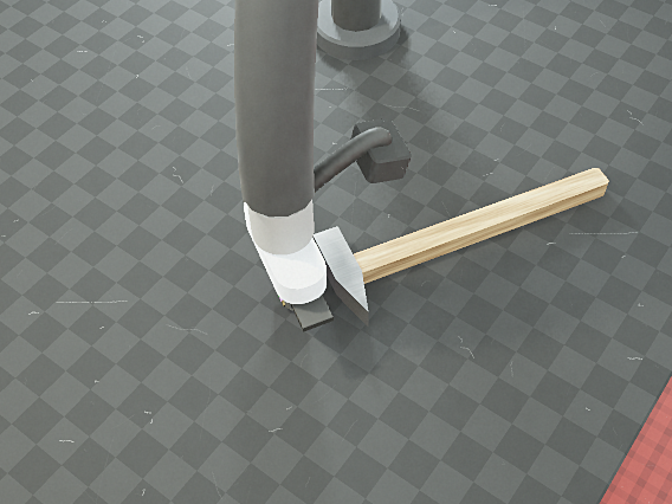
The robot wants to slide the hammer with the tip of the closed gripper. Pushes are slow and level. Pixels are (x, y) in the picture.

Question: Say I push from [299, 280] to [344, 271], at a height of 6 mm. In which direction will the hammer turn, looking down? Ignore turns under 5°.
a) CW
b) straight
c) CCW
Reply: b
